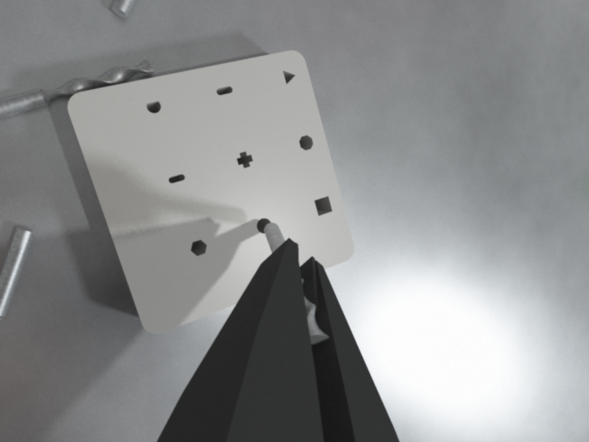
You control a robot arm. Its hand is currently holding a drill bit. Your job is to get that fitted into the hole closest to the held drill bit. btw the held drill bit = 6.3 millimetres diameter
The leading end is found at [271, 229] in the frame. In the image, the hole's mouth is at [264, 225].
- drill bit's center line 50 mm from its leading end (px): [295, 286]
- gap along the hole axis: 10.1 mm
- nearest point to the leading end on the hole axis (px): [271, 227]
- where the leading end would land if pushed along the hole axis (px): [264, 228]
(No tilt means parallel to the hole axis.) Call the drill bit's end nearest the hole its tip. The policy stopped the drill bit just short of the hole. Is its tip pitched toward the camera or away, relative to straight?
Its tip is pitched away from the camera.
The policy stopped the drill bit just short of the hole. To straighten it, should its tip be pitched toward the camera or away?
Its tip should be pitched toward the camera.
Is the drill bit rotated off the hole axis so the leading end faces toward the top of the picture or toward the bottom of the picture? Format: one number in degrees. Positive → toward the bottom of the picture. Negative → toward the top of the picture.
-18
